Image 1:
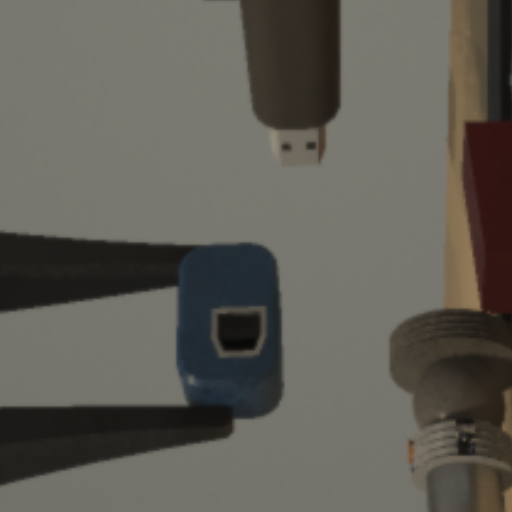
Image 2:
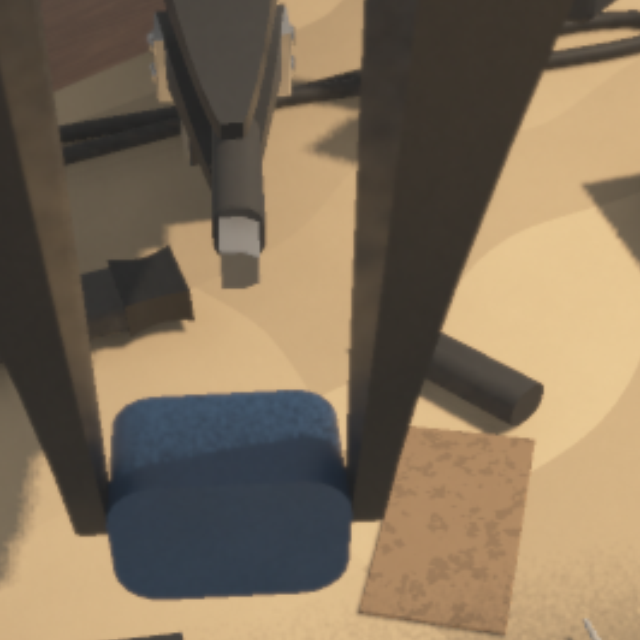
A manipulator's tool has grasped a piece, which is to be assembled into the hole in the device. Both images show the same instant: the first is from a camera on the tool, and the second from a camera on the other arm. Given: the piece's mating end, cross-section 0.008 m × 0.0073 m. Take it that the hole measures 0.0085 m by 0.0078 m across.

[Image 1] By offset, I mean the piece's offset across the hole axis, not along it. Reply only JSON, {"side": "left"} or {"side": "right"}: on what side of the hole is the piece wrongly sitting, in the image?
{"side": "right"}

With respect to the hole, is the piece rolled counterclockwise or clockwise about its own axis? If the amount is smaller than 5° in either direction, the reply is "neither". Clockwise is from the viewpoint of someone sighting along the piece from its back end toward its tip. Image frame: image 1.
neither

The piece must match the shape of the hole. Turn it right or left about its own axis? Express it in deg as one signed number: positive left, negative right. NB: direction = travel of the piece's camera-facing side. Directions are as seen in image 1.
0

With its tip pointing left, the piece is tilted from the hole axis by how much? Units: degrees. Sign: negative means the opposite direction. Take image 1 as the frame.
-1

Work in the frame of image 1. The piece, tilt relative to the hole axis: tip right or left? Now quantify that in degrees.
Right, 1°
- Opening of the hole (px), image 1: [238, 331]
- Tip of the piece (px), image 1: [298, 145]
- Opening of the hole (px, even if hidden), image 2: [259, 456]
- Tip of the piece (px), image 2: [240, 270]
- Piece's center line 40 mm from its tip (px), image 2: [236, 160]
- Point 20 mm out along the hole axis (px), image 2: [252, 364]
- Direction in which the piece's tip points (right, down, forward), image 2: [0.01, 0.74, -0.67]
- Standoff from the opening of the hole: 6.47 cm
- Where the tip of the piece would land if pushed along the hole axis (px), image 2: [259, 524]
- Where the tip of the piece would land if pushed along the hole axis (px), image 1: [306, 327]
